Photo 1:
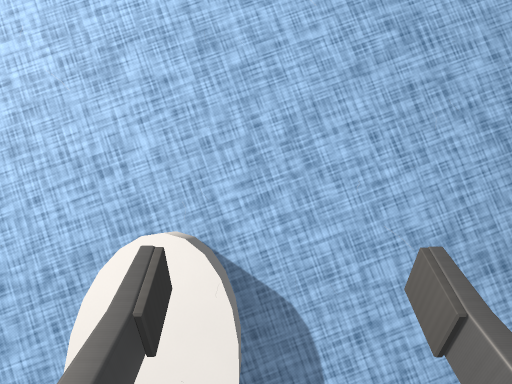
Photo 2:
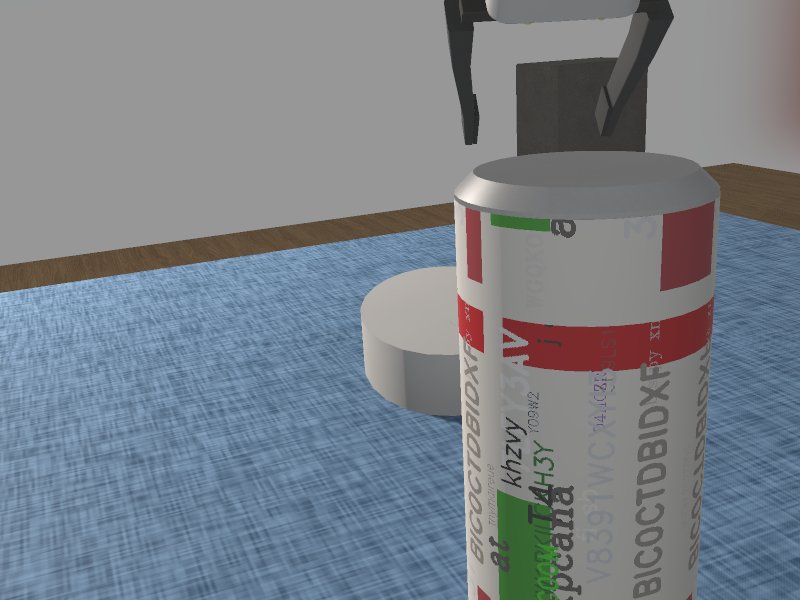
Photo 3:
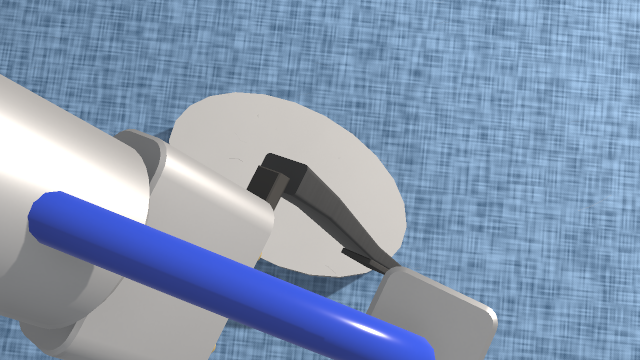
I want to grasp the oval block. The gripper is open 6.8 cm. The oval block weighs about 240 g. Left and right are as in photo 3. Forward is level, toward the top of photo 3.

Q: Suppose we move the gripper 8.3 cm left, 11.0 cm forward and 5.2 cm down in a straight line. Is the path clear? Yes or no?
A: Yes
